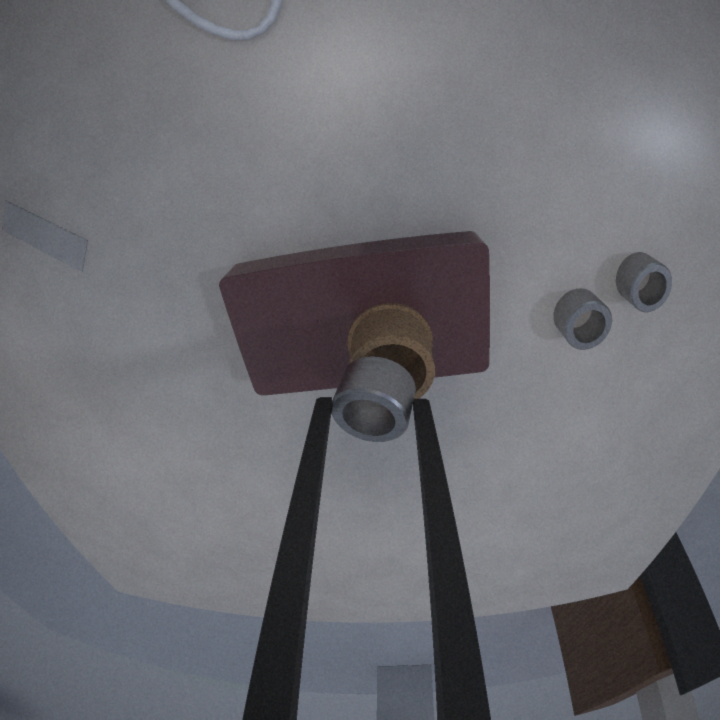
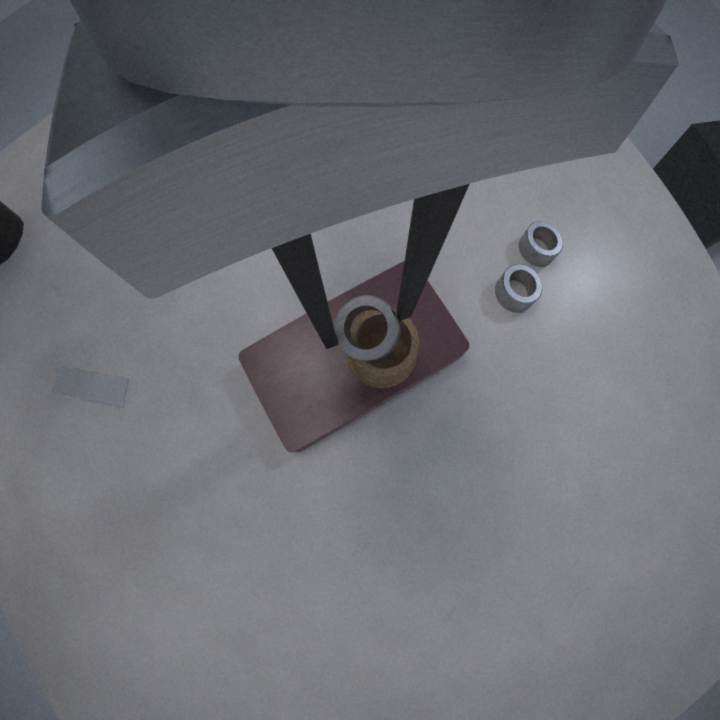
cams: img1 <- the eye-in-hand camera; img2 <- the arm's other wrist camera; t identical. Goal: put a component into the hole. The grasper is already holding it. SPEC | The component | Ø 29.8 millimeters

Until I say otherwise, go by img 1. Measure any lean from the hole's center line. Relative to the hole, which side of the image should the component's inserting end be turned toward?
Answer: Left

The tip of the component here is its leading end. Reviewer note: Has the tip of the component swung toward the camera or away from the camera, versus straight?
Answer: The tip has swung 9° toward the camera.

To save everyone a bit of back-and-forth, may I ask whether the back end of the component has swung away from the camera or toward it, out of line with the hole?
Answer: Away

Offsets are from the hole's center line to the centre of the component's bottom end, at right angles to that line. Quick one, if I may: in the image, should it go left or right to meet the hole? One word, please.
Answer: right

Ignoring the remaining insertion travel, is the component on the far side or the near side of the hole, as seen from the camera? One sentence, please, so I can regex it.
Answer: It is on the near side.
